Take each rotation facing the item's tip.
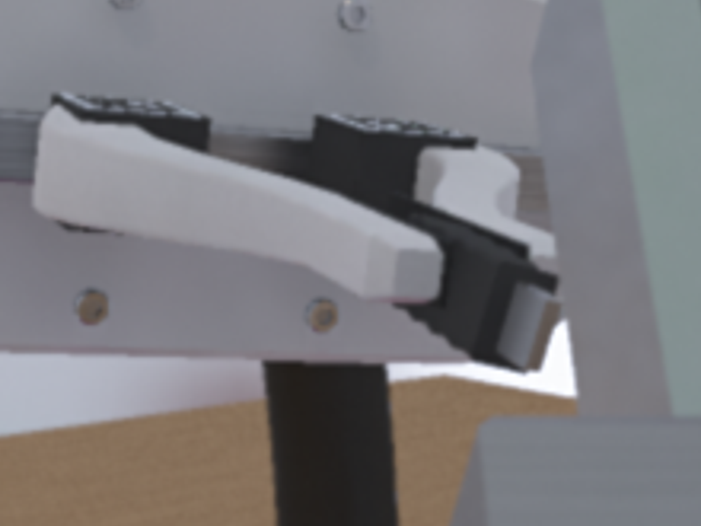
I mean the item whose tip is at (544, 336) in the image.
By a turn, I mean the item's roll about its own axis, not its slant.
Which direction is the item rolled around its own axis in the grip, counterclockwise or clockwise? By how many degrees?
10° clockwise

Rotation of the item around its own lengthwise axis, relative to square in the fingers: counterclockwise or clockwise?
clockwise
